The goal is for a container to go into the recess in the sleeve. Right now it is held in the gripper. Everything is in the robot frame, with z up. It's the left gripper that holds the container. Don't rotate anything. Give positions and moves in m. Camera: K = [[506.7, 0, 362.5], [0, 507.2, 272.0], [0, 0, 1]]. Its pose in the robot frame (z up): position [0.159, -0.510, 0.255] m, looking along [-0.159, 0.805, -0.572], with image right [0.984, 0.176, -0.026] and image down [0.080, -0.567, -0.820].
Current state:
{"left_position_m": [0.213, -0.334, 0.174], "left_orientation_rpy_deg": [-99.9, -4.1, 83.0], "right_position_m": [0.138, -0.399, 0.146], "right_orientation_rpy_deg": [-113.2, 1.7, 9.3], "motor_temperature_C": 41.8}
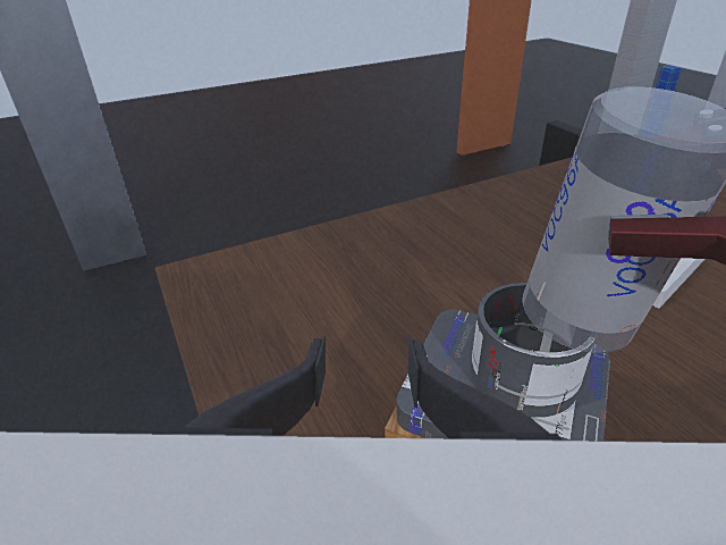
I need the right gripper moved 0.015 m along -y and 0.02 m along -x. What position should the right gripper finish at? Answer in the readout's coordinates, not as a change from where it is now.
[0.118, -0.414, 0.146]
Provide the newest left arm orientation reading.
[-99.9, -4.1, 83.0]
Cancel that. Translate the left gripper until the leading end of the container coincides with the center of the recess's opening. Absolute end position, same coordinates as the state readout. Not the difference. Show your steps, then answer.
Now at [0.213, -0.334, 0.174]
Move by [-0.013, 0.012, -0.013]
x: 0.213 - 0.013 = 0.200
y: -0.334 + 0.012 = -0.322
z: 0.174 - 0.013 = 0.161
Answer: [0.200, -0.322, 0.161]
